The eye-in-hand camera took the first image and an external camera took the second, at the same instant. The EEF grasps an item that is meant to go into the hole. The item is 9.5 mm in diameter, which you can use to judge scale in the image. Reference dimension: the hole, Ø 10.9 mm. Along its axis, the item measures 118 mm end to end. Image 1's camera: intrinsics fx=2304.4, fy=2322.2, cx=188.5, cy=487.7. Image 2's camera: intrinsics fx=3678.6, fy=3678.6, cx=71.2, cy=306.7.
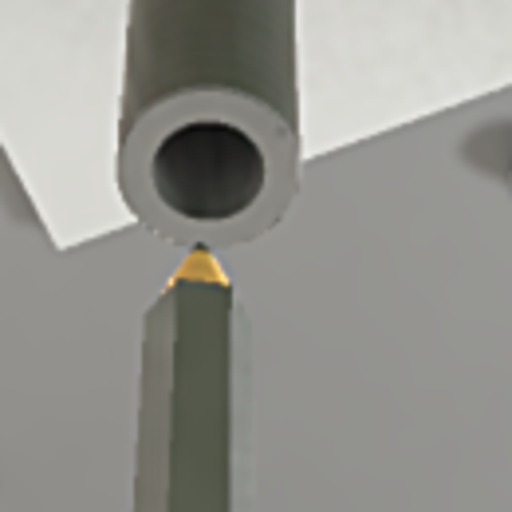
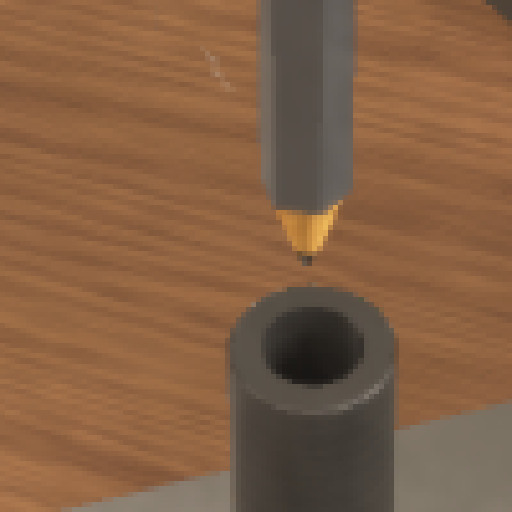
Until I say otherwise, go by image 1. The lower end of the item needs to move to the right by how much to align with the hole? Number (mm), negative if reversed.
0.6
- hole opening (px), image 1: (208, 171)
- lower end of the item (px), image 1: (200, 246)
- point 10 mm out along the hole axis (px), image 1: (207, 226)
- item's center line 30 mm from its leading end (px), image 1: (195, 443)
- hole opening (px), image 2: (312, 346)
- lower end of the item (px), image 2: (306, 263)
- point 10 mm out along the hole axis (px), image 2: (312, 283)
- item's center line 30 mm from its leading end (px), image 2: (306, 56)
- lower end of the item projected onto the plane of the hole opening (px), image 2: (306, 347)
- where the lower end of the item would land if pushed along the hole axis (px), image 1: (202, 173)
